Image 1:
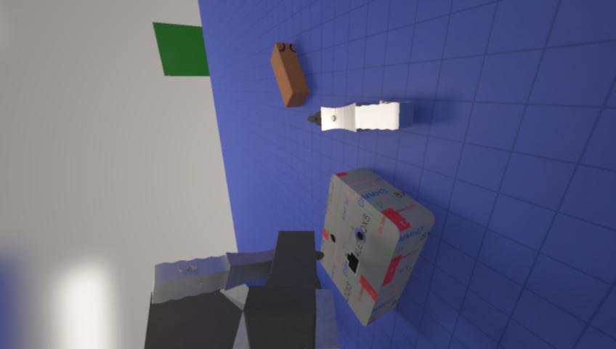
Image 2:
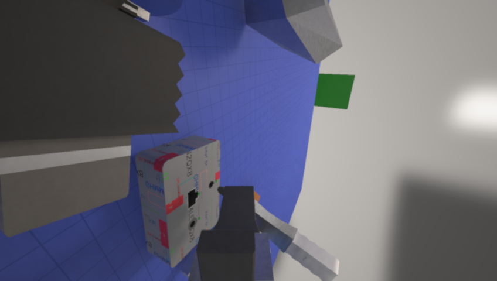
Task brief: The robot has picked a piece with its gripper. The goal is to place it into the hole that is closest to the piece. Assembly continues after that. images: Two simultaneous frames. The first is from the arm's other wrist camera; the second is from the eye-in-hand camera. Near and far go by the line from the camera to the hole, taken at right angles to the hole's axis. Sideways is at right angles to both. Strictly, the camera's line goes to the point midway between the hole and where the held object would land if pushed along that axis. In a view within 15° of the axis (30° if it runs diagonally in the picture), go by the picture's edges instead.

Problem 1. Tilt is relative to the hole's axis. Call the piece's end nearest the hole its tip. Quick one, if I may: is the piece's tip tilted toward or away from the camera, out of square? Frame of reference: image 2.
Toward

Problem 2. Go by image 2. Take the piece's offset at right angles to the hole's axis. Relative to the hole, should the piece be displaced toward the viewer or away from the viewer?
Away from the viewer

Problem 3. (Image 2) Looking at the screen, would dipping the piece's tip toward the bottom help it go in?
Yes

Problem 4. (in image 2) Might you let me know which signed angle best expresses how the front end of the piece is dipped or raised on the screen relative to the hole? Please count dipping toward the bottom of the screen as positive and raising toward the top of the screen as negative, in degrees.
-14°
